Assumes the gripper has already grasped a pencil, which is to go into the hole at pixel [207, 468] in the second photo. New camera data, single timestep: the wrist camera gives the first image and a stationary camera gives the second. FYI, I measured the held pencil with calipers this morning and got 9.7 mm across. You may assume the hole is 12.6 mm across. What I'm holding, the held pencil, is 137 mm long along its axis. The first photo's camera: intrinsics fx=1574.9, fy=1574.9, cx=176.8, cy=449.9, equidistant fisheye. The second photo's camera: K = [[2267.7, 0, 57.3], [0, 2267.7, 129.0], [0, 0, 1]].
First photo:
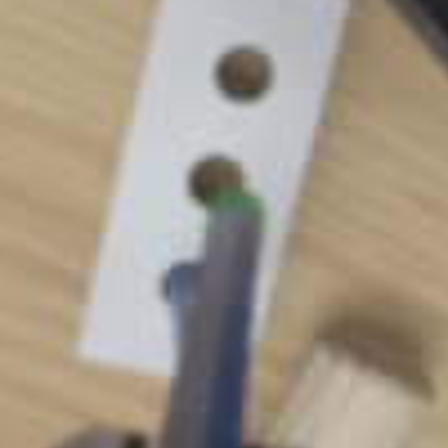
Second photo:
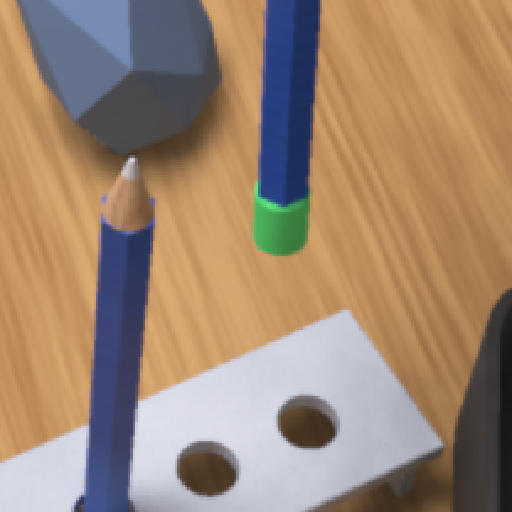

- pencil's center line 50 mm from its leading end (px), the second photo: (291, 34)
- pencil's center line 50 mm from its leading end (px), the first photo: (221, 305)
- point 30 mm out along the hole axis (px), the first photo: (225, 221)
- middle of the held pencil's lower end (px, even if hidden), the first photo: (236, 214)
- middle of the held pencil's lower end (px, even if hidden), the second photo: (279, 238)

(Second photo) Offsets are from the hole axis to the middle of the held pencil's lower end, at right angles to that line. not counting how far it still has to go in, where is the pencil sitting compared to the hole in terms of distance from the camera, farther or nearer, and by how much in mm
farther, 9.2 mm

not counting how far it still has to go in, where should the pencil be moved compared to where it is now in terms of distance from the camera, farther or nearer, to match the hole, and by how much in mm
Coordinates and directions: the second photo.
nearer, 9.2 mm
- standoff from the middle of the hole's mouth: 67.3 mm

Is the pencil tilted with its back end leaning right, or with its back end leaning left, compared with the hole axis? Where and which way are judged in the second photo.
left

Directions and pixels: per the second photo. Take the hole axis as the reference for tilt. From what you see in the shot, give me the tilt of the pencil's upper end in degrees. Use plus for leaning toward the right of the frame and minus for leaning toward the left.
-4°

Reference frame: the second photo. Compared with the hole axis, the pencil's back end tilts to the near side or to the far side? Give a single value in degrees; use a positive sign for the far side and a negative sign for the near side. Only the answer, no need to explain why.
5
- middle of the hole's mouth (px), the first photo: (216, 182)
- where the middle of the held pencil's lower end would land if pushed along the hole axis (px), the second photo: (246, 433)
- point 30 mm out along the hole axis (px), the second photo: (219, 388)
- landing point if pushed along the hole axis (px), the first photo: (213, 129)

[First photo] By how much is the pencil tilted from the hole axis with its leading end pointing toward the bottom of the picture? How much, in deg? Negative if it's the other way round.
1
